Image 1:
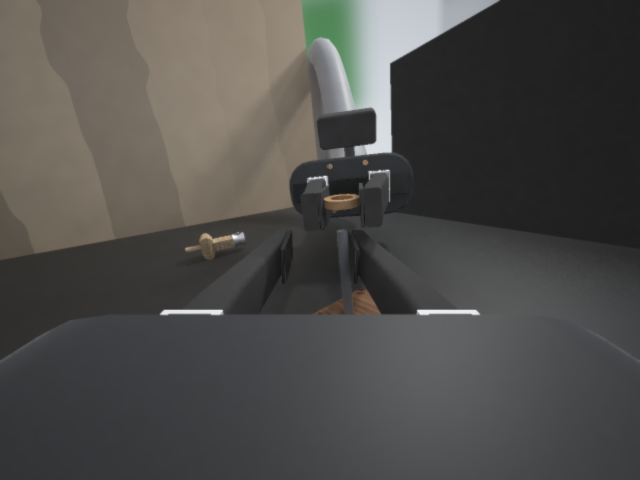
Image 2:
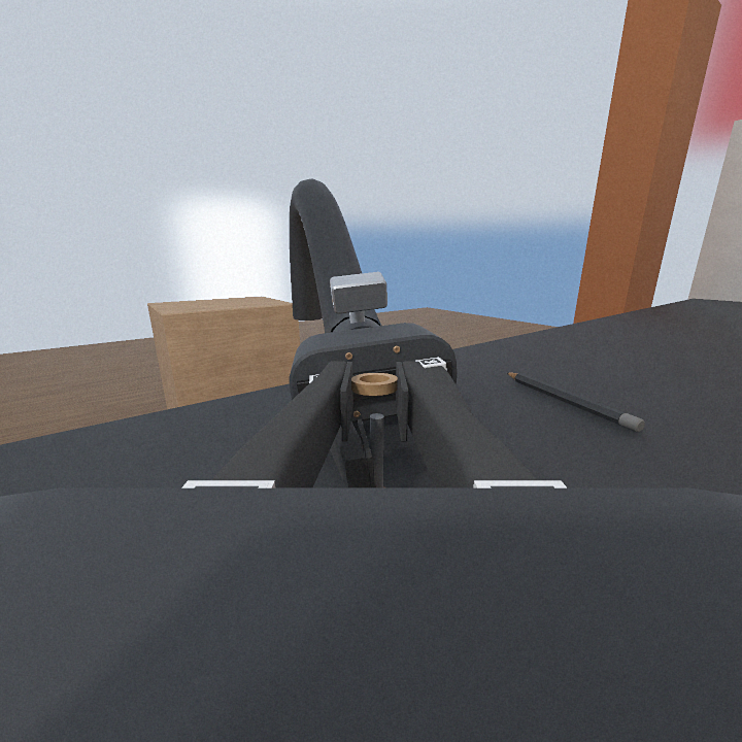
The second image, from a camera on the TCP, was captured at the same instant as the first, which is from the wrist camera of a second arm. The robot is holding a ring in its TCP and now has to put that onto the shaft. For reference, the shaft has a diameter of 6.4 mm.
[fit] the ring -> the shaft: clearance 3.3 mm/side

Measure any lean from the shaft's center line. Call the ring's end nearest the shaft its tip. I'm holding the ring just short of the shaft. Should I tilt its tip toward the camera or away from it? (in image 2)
Away from the camera.

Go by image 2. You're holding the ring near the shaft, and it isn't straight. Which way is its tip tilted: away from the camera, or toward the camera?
toward

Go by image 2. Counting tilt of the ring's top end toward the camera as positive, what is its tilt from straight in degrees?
-3°

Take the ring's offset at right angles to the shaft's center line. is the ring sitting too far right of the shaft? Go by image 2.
no

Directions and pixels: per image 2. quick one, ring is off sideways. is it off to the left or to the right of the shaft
to the left

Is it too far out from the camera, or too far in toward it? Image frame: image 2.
Too far in toward the camera, 2.6 mm.
